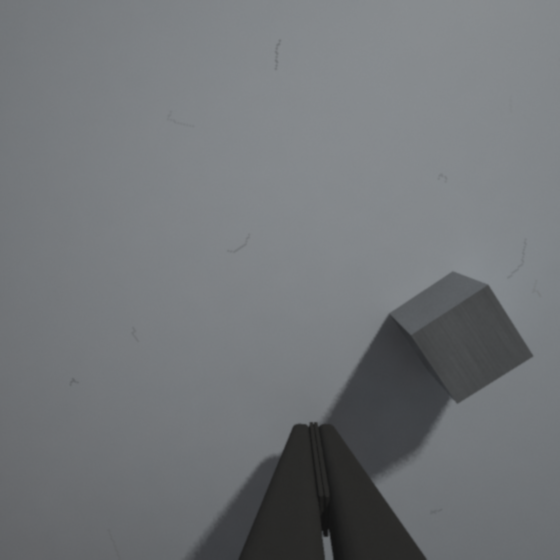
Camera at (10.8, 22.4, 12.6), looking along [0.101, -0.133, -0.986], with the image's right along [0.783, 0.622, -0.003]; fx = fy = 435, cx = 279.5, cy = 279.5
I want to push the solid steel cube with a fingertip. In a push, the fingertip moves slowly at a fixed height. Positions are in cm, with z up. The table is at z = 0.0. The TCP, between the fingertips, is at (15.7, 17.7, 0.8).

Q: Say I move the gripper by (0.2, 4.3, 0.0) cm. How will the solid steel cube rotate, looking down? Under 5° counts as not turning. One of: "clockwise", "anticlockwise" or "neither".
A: clockwise
